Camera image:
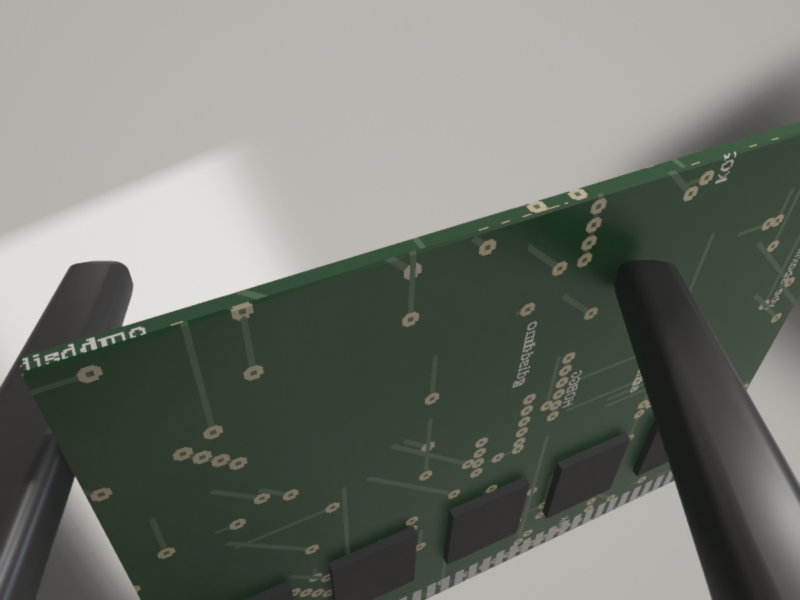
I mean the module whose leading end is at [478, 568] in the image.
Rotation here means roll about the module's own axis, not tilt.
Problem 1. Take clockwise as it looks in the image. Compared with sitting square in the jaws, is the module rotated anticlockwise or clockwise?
anticlockwise

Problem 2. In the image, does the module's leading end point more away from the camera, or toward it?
away
